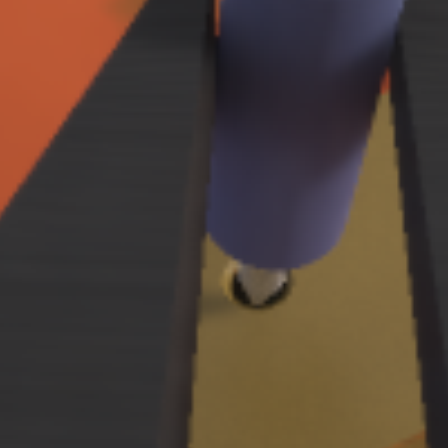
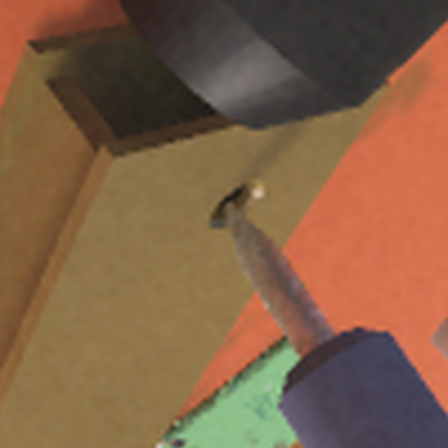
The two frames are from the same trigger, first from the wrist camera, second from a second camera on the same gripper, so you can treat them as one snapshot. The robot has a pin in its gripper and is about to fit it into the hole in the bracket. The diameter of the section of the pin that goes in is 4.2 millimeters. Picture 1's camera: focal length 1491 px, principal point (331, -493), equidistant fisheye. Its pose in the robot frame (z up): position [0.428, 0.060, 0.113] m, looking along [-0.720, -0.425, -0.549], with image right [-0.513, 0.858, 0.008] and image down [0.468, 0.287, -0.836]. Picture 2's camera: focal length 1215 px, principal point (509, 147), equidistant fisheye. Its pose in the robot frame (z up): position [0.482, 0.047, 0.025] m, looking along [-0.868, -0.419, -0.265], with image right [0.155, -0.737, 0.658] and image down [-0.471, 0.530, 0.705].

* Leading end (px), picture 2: (225, 203)

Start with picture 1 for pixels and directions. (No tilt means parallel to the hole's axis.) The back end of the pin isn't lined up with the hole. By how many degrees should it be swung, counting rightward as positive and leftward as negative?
-6°
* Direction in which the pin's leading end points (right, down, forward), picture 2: [-0.58, -0.77, 0.26]
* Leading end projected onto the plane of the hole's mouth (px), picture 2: (224, 202)
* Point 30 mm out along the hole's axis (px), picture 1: (246, 115)
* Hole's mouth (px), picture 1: (257, 280)
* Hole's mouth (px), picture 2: (236, 205)

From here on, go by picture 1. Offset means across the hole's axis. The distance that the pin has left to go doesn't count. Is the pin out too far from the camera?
No

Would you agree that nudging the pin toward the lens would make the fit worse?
Yes
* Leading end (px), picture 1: (256, 303)
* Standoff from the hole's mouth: 0.2 mm

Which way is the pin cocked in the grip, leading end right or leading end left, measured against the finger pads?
Left
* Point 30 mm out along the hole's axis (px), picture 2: (433, 440)
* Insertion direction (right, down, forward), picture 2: [-0.66, -0.70, 0.27]
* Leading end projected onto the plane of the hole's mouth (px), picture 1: (256, 304)
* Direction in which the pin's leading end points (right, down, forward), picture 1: [-0.11, 0.83, 0.55]
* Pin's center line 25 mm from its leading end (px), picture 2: (368, 420)

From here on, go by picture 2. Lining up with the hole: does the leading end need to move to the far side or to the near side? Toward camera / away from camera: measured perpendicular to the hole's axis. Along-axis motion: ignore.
Far side

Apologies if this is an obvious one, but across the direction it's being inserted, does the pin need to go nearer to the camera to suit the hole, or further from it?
further
